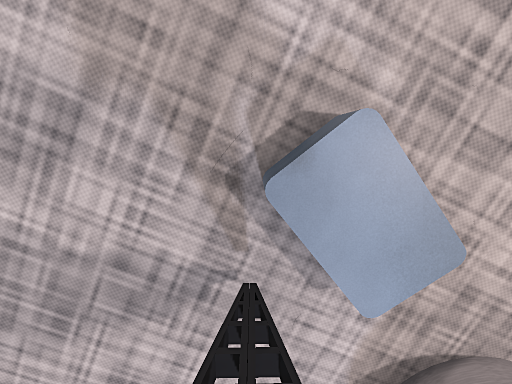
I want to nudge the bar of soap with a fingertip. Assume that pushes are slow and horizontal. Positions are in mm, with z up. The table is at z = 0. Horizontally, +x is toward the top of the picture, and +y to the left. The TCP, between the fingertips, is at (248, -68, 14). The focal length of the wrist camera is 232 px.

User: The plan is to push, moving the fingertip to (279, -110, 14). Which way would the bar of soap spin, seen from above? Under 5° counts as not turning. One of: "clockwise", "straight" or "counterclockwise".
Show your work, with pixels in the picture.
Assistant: The push goes from (249, 287) to (330, 234).
In the picture, it goes mostly right.
The center of mass is at (356, 215).
The push's line passes through the center of mass.
Pushing right, through the center of mass, slides it with almost no turn.
Answer: straight

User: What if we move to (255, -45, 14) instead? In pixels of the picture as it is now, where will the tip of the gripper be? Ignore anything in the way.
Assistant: (206, 277)

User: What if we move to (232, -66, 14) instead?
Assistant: (245, 314)

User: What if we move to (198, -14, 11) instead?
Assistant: (160, 359)
